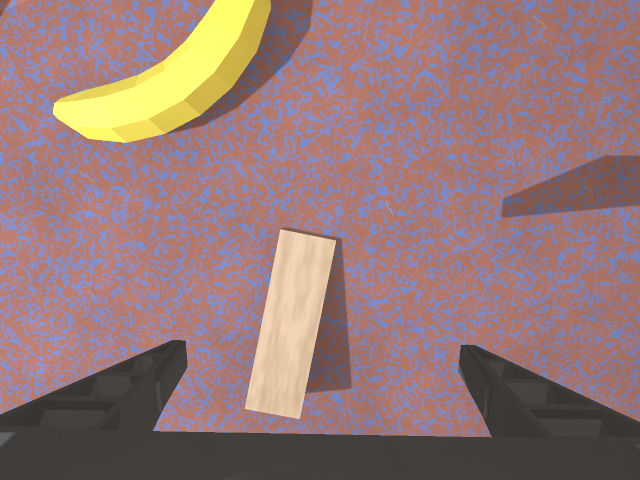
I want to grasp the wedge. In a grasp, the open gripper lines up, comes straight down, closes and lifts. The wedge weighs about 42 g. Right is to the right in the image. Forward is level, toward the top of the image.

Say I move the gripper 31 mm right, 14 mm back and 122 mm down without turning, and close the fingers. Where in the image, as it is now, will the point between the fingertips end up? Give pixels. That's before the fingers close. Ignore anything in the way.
(370, 280)

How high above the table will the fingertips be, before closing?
6 mm

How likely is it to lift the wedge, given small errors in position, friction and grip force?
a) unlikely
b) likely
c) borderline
a
